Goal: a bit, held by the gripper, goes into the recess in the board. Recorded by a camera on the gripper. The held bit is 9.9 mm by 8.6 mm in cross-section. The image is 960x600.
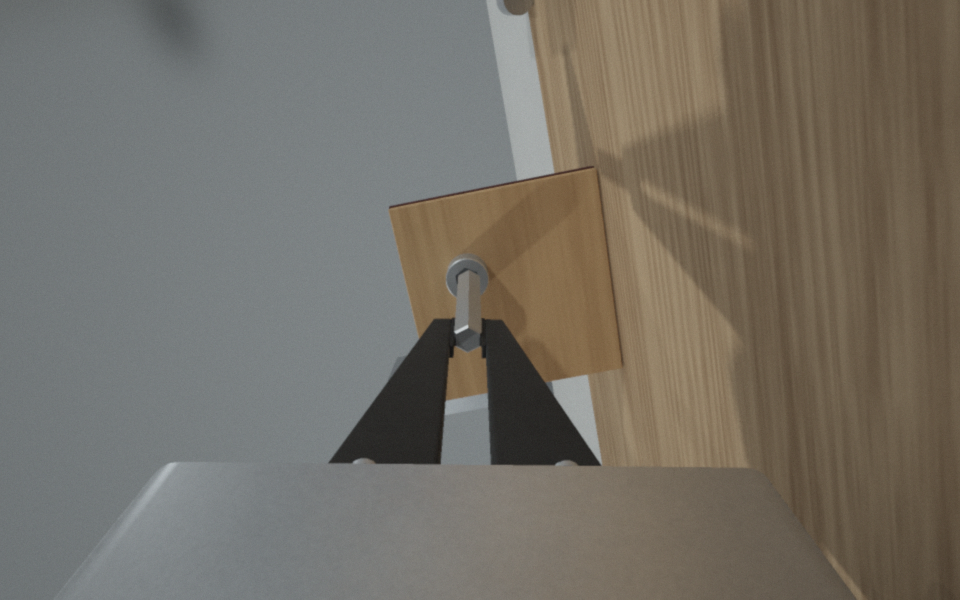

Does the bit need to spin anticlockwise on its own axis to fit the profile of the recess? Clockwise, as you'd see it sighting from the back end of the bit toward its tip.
yes

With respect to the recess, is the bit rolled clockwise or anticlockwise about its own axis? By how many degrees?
clockwise, 12 degrees

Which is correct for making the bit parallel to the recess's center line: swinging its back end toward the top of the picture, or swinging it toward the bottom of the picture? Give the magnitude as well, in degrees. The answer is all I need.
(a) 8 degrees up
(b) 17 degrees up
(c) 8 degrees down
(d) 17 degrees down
a

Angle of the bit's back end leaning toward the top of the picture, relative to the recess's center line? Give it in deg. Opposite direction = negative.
-8

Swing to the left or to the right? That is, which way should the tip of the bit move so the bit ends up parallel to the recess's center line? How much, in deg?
0 degrees
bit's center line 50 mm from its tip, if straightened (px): x=468, y=316

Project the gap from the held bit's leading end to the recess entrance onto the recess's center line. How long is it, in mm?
Hard to tell when looking along the axis: probably 0 to 13 mm. A look from the side would settle it.

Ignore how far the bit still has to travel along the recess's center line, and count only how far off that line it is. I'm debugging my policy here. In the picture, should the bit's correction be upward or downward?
Downward

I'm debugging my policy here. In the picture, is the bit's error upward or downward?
Upward
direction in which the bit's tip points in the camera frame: [-0.01, -0.40, 0.92]
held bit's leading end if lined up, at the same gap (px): x=467, y=283
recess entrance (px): x=467, y=279
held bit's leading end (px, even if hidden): x=468, y=280
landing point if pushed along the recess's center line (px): x=469, y=277
